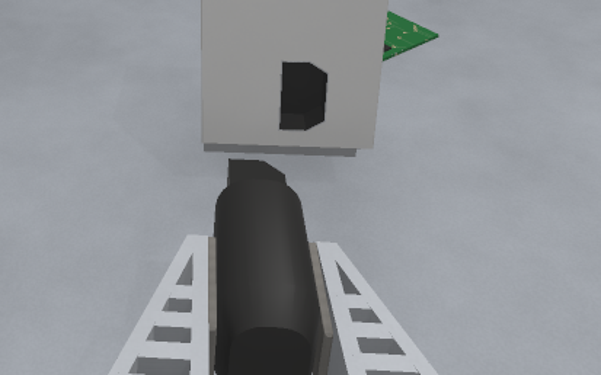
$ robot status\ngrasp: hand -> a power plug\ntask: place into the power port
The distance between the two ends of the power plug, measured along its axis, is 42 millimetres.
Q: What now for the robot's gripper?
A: Swing the power plug's back end 2° left, pivoting on its tip. Roll it 3° counterclockwise, as seen from its back end. Move the power plug 15.6 mm right and 7.5 mm away from the camera. Then guide it straight in.
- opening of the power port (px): (303, 97)
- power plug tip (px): (253, 201)
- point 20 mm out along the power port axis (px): (309, 138)
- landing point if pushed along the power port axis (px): (249, 79)
